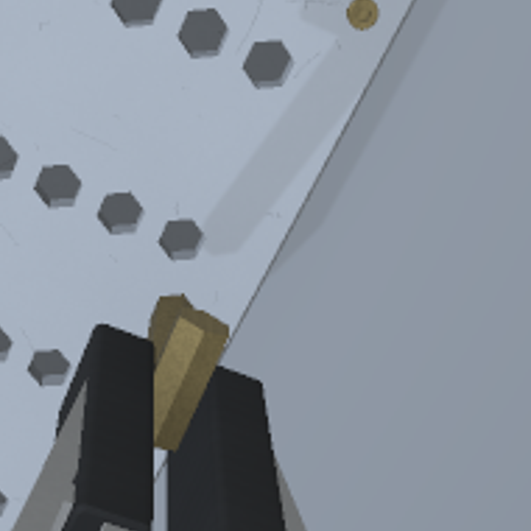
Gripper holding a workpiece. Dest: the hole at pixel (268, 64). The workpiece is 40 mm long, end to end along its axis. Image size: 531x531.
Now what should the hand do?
Swing the workpiece's back end 6.0 deg further from the camera, pivoting on its tip. Roll it 2.4 deg clockwise, as seen from its back end. Shift the workpiece 18 mm to the right and 32 mm nearer to the camera. Then guide it straight in.
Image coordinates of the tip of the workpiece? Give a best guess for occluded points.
(174, 314)
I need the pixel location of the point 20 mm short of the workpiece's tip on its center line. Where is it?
(169, 362)
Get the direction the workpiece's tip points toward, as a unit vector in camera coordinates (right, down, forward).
[0.05, -0.42, 0.91]
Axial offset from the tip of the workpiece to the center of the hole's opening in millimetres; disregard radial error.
Unclear when looking along the axis: about 0 to 18 mm. A look from the side would settle it.
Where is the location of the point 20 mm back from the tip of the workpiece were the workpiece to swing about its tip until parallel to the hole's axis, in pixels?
(175, 376)
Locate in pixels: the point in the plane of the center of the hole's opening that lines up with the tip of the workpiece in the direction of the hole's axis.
(173, 292)
